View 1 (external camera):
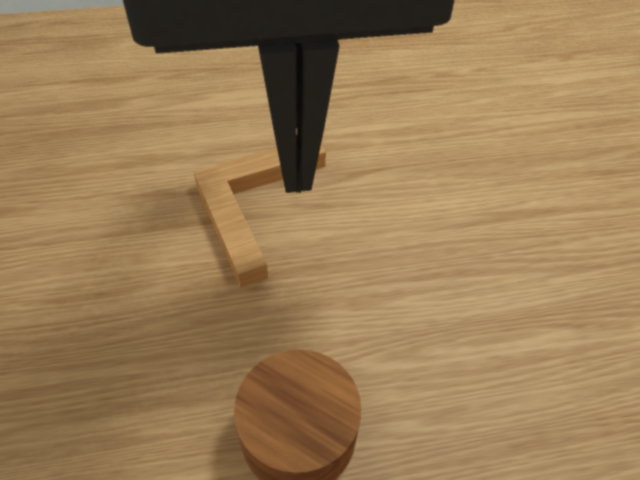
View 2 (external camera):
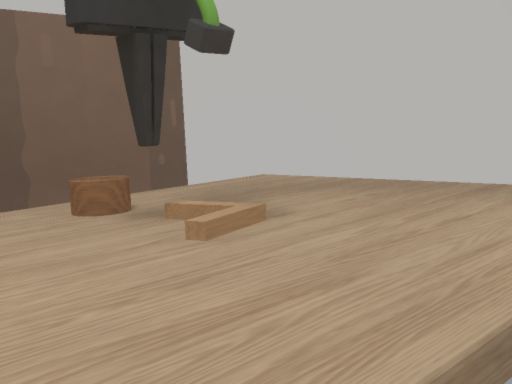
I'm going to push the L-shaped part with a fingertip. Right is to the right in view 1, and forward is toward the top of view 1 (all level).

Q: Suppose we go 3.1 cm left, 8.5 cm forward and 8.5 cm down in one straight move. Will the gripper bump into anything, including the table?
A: Yes.
